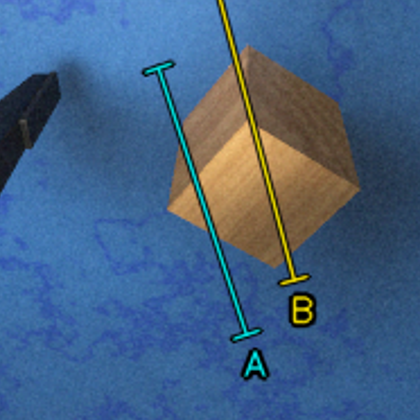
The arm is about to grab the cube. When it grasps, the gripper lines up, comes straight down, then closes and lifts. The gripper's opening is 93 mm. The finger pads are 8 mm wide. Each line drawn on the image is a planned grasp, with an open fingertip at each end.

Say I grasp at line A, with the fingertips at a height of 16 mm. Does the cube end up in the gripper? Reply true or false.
false
